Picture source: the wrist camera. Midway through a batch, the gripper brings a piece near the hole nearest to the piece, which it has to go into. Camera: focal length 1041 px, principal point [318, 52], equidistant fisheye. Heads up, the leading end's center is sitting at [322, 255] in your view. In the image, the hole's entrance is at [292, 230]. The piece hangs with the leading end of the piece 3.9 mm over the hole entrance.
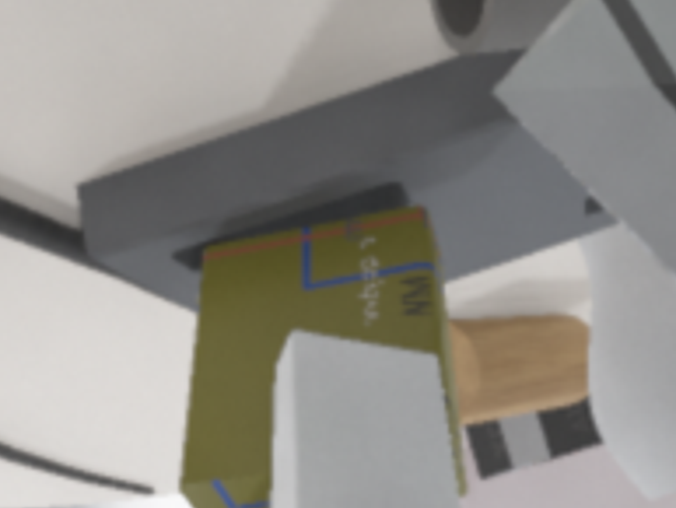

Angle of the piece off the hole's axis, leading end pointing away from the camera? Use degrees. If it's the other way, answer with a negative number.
29

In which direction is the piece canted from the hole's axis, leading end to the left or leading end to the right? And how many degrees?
11° right

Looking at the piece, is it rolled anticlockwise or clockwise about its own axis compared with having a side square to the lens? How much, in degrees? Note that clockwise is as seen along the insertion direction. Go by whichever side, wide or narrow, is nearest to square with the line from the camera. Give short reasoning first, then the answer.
Across its leading end, its midline runs from [214, 275] to [434, 232]
Square to the camera, that would run from [207, 254] to [436, 253]
So it's rolled about 15° anticlockwise
So: 15° anticlockwise

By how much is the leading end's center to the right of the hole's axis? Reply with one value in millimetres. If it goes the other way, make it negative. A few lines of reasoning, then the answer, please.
Leading end at [322, 255], hole at [292, 230]
Gap along the axis ≈ 3.9 mm
Pushed straight in, it lands at [313, 222]
Its miss has a component of 22.1 px to the right
Scale that way ≈ 8.99 px/mm
Offset = 22.1 / 8.99 = 2.5 mm
So: 2.5
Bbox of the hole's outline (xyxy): [165, 178, 413, 274]
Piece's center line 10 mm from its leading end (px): [322, 324]
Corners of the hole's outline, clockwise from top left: [165, 253], [399, 178], [413, 205], [197, 274]
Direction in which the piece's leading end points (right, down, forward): [0.00, -0.57, 0.82]
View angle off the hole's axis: 72°
